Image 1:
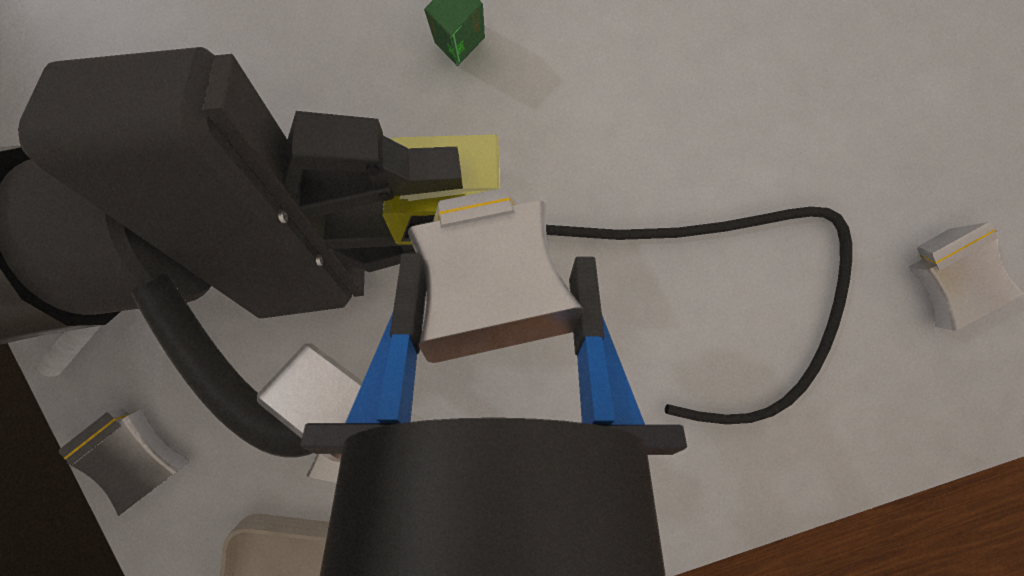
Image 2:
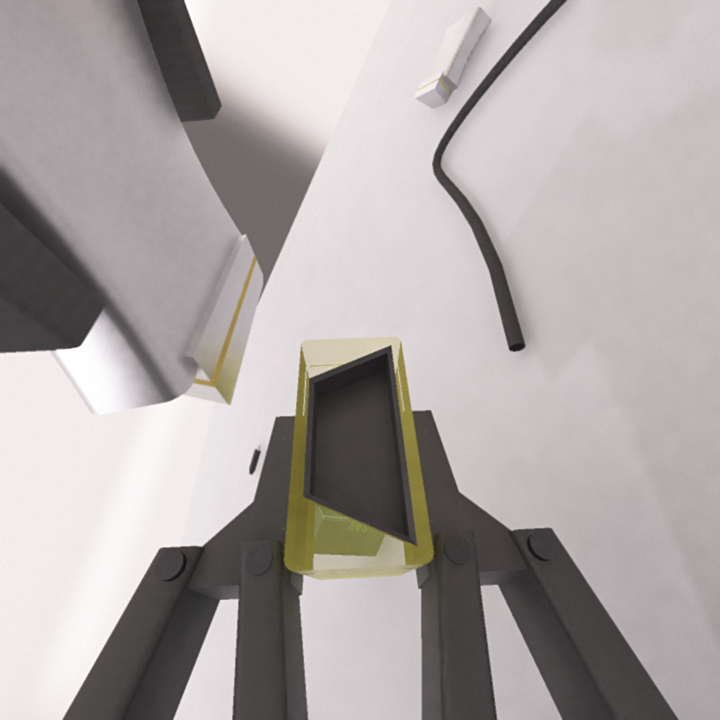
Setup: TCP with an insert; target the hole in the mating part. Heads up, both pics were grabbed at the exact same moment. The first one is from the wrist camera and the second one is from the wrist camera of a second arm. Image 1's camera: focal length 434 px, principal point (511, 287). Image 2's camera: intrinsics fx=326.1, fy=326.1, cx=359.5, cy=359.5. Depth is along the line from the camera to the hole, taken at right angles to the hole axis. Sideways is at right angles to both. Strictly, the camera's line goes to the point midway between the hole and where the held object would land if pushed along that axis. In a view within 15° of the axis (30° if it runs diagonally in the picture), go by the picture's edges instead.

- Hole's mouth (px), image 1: (445, 228)
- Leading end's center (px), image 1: (475, 210)
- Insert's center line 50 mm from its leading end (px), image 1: (503, 332)
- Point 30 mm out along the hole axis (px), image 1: (442, 292)
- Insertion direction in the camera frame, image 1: [-0.03, -0.90, 0.43]
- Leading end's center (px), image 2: (211, 339)
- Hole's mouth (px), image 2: (354, 428)
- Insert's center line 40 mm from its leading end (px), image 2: (38, 70)
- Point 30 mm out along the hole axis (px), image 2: (350, 330)
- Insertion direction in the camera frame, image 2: [0.00, 0.58, 0.81]
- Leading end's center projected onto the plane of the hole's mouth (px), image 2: (230, 371)
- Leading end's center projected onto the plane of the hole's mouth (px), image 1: (475, 184)
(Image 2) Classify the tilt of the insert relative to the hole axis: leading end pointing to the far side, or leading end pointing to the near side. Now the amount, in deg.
Near side, 13°
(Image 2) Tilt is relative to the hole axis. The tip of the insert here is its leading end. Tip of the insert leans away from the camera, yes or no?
No
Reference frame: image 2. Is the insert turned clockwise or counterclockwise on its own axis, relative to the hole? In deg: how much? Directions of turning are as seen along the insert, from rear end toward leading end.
Counterclockwise, 3°
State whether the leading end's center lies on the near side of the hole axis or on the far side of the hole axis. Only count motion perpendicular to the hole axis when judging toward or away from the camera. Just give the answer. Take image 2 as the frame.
Far side
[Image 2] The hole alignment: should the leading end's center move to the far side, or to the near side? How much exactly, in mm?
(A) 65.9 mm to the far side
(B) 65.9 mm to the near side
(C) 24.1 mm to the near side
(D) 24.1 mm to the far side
C
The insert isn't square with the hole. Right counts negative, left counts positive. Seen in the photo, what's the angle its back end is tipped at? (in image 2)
5°
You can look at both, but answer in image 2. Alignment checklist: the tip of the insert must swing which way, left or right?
left
